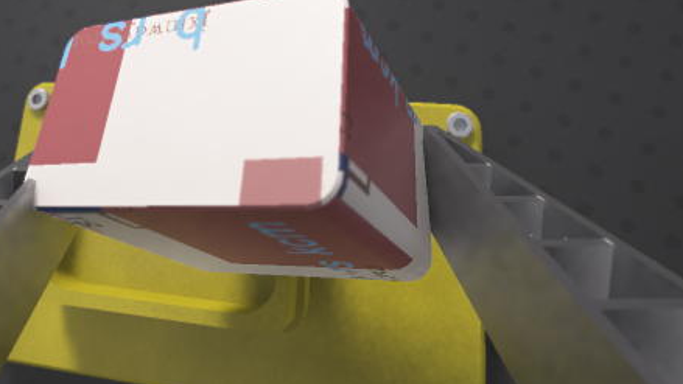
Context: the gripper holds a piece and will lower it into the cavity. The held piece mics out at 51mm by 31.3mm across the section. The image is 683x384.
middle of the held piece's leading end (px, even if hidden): (305, 195)
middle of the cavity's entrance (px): (160, 213)
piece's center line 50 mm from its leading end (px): (178, 100)
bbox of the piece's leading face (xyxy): [191, 119, 430, 280]
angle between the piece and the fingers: 49°
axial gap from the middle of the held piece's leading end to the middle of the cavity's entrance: 13.5 mm
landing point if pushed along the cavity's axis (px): (312, 194)
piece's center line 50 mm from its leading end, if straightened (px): (255, 200)
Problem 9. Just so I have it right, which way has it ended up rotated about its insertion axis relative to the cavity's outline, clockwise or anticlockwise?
Anticlockwise
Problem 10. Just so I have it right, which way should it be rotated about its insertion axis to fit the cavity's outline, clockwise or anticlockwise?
Clockwise
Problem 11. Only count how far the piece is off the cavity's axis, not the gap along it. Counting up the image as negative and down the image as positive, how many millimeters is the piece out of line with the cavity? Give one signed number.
-4.3 mm
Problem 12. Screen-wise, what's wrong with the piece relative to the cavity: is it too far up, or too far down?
It's too far up on the screen.
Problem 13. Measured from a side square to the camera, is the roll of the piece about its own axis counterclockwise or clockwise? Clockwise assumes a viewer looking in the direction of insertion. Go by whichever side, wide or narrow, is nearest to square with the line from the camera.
counterclockwise
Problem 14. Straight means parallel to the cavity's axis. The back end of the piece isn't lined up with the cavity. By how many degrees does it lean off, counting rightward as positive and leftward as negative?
-14°
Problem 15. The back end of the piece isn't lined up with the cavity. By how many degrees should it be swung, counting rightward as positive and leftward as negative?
+14°
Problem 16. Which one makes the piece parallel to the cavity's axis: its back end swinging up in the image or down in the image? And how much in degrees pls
down, 16°
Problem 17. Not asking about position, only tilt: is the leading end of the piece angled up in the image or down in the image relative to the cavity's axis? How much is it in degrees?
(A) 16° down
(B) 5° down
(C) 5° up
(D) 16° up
A
